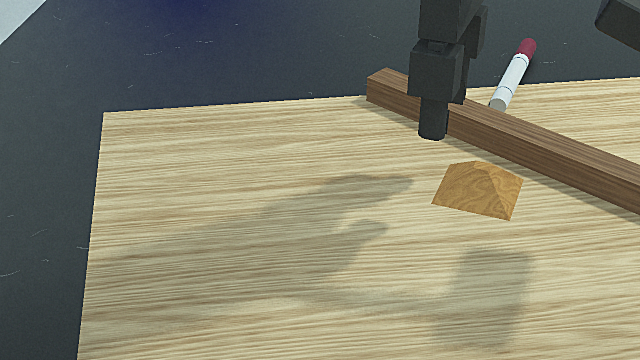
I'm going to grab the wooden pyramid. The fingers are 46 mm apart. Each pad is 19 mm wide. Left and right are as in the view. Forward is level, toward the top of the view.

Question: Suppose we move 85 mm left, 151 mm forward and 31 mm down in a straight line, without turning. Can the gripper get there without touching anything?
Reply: Yes
